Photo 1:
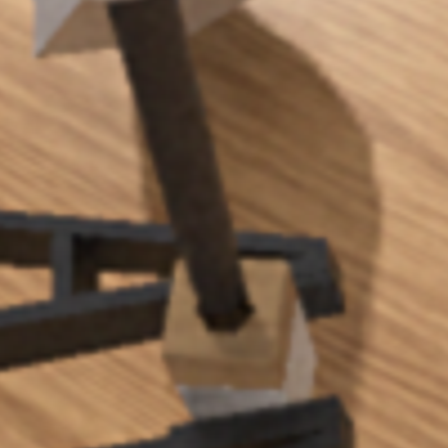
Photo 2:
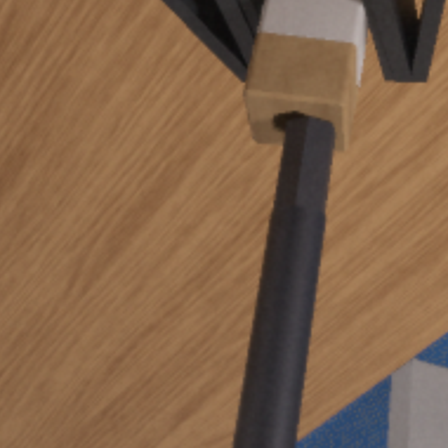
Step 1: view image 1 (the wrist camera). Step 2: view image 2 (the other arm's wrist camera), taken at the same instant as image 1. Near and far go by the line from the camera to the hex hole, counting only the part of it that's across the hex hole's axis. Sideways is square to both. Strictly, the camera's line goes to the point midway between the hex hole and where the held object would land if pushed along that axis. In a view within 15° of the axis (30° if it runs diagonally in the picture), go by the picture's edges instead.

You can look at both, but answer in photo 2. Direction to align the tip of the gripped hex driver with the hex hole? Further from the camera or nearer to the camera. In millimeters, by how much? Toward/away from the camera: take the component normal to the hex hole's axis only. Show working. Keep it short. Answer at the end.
Photo 2: tip at (312, 125), hex hole at (297, 125)
Photo 1: tip at (219, 291), hex hole at (225, 308)
Let g be the gap along the axis, d the offset away from photo 2's camera, and s the offset to the right in photo 2
s ≈ 1.4 mm
In photo 2 it looks -0.2 mm out along the axis: 0.88 g + 0.47 d = -0.2
In photo 1 it looks 0.1 mm across the axis (right is positive): 0.8 d + 0.6 s = 0.1
Solving: g = 0.3 mm, d = -0.9 mm
So: further, 0.9 mm
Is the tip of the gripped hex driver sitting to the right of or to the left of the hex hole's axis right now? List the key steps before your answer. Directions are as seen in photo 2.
Tip at (312, 125), hex hole at (297, 125)
Gap along the axis ≈ 0.2 mm
Pushed straight in, it lands at (312, 123)
Its miss has a component of 14.6 px to the right
Scale that way ≈ 10.1 px/mm
Offset = 14.6 / 10.1 = 1.4 mm
So: right
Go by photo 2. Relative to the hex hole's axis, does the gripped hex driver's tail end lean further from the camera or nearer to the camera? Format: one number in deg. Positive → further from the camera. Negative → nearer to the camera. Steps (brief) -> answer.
If it were straight, the gripped hex driver would be seen about 62° from end-on
It's seen about 64° from end-on
Its tail end leans 64 - 62 = 2° further from the camera, so its tip points nearer to the camera
So: +2
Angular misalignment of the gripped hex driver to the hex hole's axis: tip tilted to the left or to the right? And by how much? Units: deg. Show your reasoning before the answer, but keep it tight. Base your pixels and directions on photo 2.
Tip at (312, 125)
20 mm back along its center line: (283, 316)
If it were straight, that would be at (275, 313)
The difference has a component of 8.2 px to the right
At about 11.24 px/mm, that's 8.2 / 11.24 = 0.7 mm
Its tail end leans asin(0.7 / 20) = 2° that way, so its tip points to the left
So: left, 2°
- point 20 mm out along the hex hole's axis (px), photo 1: (190, 219)
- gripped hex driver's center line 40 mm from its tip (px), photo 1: (162, 78)
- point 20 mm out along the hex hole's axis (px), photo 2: (259, 312)
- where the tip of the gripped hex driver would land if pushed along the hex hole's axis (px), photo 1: (220, 292)
